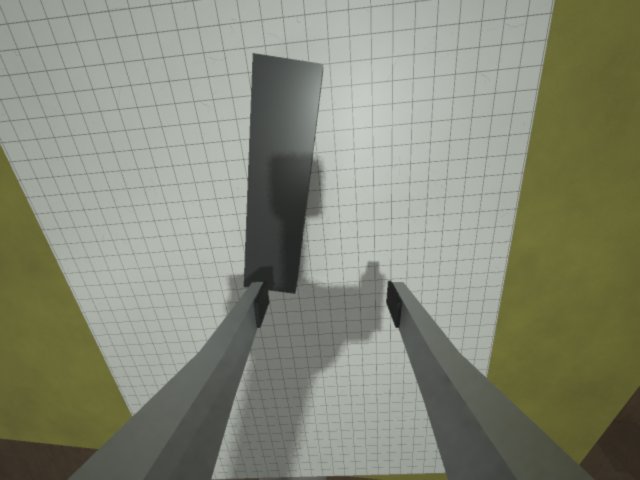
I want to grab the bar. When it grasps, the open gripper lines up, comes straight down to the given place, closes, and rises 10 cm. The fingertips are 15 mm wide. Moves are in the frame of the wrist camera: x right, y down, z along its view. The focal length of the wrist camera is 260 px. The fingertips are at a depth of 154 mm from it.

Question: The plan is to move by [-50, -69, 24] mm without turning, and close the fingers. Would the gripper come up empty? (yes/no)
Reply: yes

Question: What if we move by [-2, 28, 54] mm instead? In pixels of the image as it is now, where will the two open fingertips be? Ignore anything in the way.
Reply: [279, 313] and [366, 313]

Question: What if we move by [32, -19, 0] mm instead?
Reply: [322, 259] and [441, 258]

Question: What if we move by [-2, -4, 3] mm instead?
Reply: [266, 283] and [382, 283]

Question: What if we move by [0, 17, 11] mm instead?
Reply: [271, 315] and [382, 315]

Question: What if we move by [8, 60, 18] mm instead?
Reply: [285, 377] and [391, 378]

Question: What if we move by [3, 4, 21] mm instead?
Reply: [279, 291] and [383, 290]

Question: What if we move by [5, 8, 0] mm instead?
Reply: [277, 305] and [395, 305]
